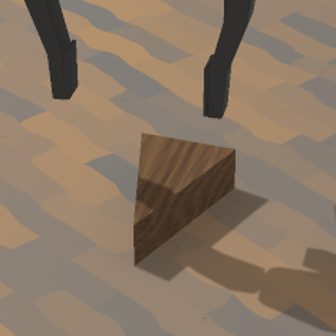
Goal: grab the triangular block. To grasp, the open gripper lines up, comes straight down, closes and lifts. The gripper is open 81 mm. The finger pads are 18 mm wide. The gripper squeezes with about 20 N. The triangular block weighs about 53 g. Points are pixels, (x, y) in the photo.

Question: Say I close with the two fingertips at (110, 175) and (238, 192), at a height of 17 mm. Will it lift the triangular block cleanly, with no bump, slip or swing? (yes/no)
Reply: yes
